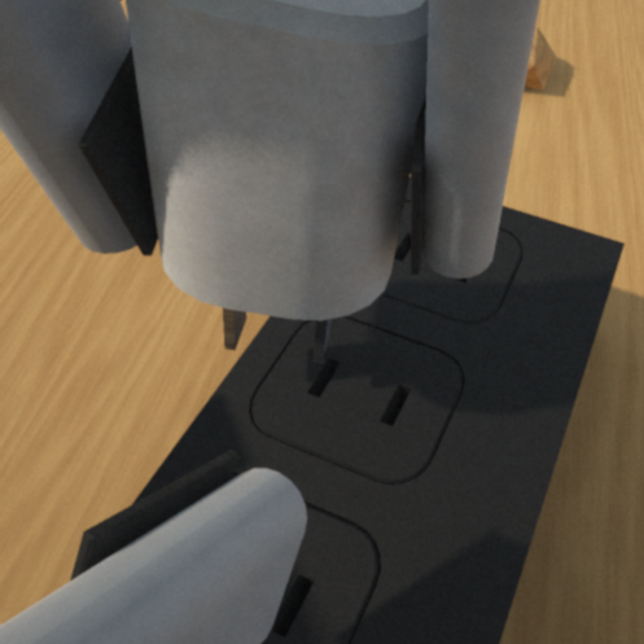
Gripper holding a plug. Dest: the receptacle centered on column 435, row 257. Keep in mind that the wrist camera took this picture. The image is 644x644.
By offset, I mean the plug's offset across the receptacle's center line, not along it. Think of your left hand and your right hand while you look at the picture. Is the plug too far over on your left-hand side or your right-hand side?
It's too far over on the left-hand side.
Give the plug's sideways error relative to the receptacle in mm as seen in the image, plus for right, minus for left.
-28 mm
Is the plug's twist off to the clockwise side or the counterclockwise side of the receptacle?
counterclockwise
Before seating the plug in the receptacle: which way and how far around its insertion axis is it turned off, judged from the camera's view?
counterclockwise 20°
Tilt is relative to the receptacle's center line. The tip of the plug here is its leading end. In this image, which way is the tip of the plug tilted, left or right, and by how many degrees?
Left, 11 degrees
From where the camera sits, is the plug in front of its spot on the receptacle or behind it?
in front
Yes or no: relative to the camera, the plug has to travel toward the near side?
No
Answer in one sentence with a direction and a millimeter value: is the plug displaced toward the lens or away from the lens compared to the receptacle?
It is displaced 21 mm toward the lens.
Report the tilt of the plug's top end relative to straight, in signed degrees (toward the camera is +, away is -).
-6°
